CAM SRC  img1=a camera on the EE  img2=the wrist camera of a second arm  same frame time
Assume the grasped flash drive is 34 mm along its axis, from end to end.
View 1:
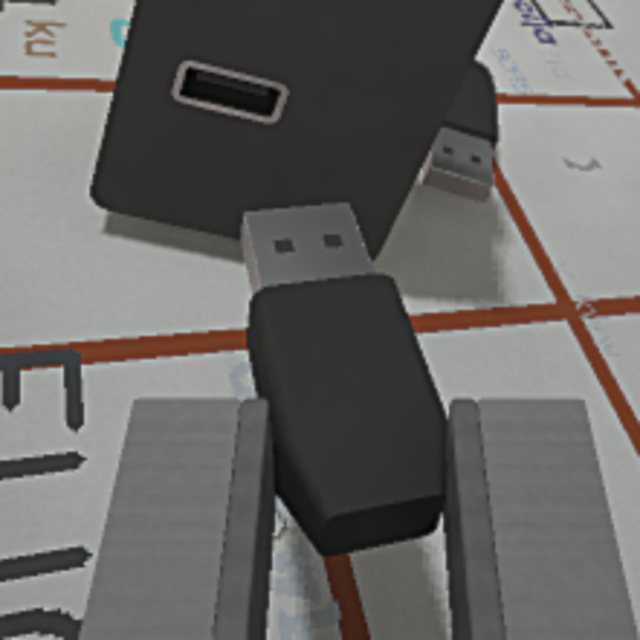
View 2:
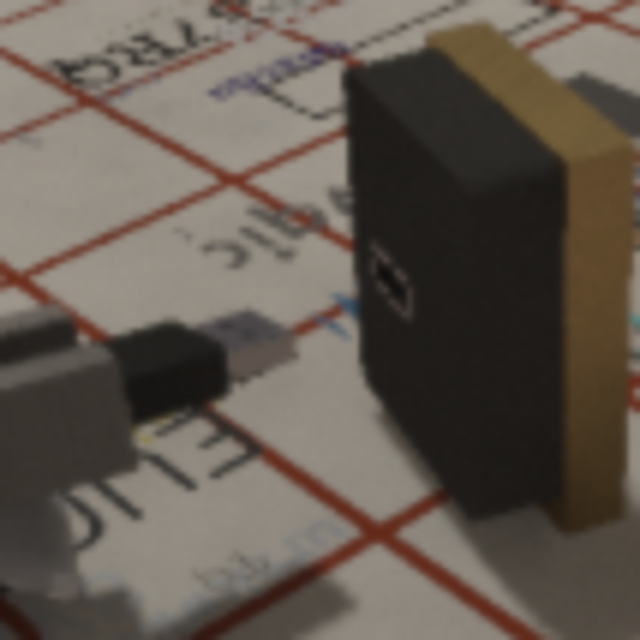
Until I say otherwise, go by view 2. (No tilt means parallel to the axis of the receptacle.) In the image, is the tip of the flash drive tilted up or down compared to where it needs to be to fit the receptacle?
up
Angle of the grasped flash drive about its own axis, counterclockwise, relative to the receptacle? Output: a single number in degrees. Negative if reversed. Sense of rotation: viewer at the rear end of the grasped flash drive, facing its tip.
+10
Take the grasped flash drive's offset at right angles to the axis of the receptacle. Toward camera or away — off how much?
9.4 mm toward the camera.
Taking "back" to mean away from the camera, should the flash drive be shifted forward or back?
back
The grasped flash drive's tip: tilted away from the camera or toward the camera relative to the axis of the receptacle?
away
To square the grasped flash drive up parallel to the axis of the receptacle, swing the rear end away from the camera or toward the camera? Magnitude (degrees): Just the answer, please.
15 deg away
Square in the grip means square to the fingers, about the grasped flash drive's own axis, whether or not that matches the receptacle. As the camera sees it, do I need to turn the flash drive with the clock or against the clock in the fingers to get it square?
against
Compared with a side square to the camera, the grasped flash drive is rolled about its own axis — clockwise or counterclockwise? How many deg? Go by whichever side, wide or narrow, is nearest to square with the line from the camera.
Can't tell exactly from this view: somewhere between 44 deg clockwise and 10 deg clockwise. A closer look or another angle would help.
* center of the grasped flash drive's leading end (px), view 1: (295, 220)
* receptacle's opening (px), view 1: (230, 92)
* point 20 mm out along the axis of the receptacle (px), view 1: (208, 207)
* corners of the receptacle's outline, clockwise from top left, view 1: (187, 65), (282, 89), (271, 118), (178, 95)
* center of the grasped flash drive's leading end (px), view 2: (273, 333)
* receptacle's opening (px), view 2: (389, 280)
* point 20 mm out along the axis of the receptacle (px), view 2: (263, 314)
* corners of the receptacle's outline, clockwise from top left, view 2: (372, 245), (406, 285), (408, 316), (373, 275)
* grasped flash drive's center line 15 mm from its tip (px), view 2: (182, 362)
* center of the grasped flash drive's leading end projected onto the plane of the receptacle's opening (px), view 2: (415, 294)
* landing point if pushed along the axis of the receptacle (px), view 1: (305, 94)
